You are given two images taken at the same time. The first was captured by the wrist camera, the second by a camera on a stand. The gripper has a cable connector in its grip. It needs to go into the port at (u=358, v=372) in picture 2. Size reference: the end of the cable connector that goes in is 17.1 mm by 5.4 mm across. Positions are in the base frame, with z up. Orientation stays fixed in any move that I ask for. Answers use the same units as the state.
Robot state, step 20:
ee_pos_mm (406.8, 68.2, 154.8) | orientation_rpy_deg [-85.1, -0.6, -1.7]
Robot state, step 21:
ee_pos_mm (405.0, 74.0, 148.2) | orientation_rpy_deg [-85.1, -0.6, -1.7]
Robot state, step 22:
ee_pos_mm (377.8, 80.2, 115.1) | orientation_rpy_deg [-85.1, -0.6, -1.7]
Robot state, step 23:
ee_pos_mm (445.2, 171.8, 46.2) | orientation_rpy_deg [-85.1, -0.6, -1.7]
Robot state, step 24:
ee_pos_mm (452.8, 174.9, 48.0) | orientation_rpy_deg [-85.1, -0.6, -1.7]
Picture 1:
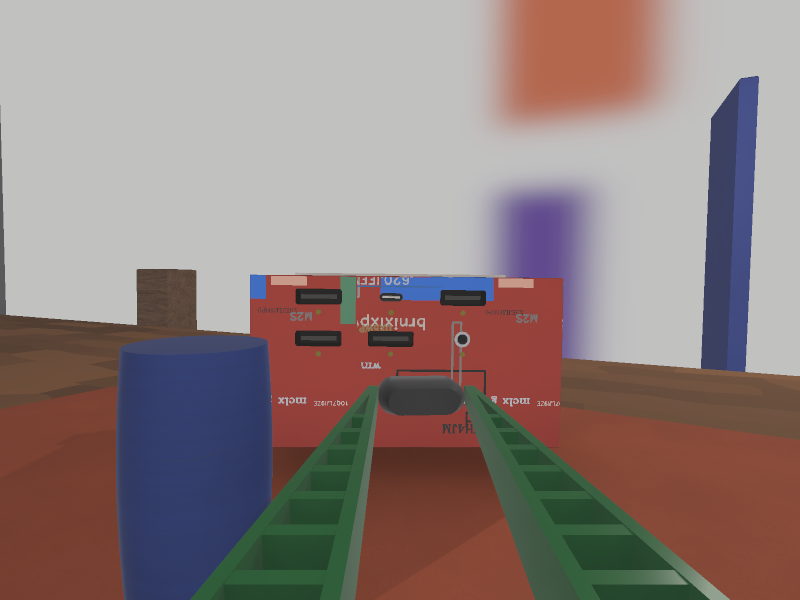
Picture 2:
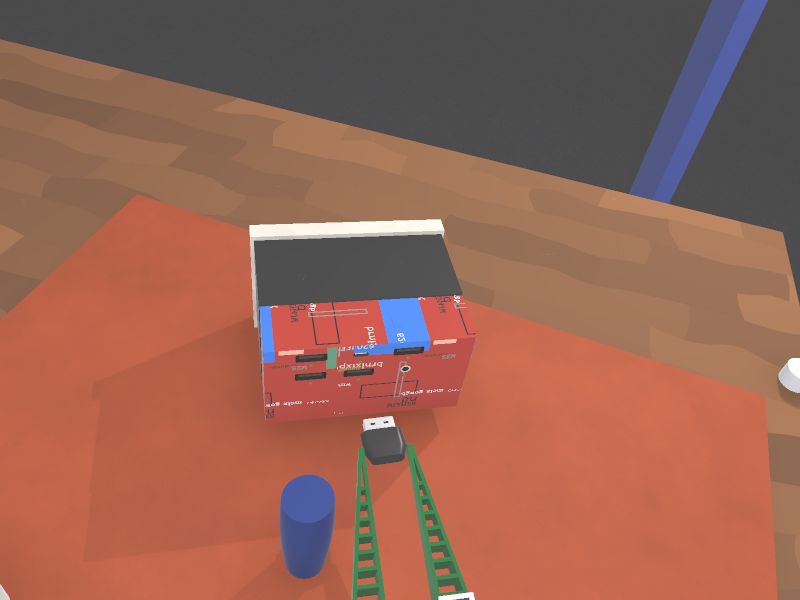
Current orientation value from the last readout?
[-85.1, -0.6, -1.7]

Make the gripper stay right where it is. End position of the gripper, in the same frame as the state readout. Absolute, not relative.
(452.8, 174.9, 48.0)
